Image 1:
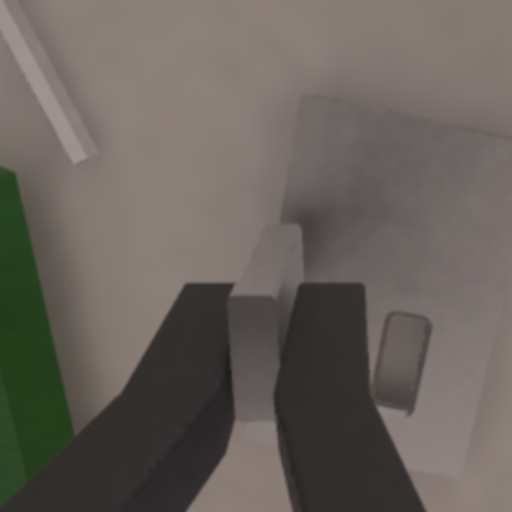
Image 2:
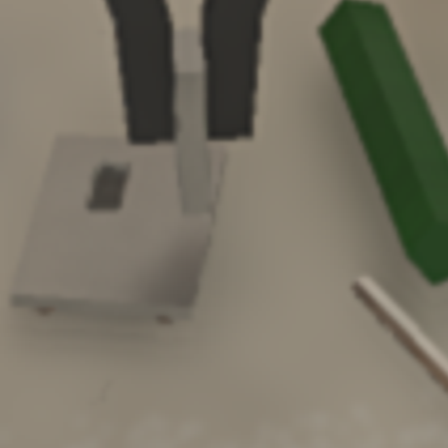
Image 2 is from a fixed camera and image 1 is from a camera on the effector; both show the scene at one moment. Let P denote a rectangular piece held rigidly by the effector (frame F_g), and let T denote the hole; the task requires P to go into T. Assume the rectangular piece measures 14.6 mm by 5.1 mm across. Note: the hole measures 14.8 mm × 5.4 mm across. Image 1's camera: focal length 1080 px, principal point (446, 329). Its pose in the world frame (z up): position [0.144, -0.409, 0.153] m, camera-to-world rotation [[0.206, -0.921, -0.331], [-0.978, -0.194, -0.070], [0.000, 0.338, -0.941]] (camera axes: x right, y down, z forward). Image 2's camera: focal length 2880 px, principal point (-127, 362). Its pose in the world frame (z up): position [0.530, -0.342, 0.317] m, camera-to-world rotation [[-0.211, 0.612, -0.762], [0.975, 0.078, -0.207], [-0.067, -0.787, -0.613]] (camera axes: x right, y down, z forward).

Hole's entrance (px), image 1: (399, 365)
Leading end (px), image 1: (284, 277)
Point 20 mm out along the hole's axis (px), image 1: (393, 422)
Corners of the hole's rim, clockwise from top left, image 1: (391, 315), (427, 322), (407, 414), (372, 407)
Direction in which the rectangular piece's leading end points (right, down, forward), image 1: [-0.04, -0.34, 0.94]
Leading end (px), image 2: (193, 191)
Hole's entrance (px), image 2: (107, 186)
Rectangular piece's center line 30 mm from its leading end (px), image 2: (187, 50)
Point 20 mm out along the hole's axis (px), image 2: (105, 95)
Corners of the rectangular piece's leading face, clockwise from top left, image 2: (176, 170), (204, 168), (211, 213), (182, 216)
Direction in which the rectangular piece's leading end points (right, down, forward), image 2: [0.10, 0.79, 0.61]
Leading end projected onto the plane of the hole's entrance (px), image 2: (193, 232)
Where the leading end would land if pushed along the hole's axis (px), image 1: (293, 258)

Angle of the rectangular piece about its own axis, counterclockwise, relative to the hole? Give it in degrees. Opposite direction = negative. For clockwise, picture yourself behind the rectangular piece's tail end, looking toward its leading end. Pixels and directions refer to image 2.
12

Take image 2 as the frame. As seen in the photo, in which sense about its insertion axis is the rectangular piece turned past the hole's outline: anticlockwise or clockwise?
anticlockwise

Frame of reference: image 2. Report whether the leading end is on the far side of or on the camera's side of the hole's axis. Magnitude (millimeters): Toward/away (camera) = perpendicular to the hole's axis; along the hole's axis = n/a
Camera's side, 15 mm

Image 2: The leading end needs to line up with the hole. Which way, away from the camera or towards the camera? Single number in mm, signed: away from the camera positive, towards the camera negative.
15

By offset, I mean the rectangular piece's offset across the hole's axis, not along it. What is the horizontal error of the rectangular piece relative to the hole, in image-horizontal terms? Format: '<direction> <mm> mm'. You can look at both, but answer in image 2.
right 16 mm

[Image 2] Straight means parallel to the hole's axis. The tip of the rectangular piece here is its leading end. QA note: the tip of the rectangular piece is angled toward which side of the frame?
Right

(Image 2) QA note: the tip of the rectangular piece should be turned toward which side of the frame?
Left
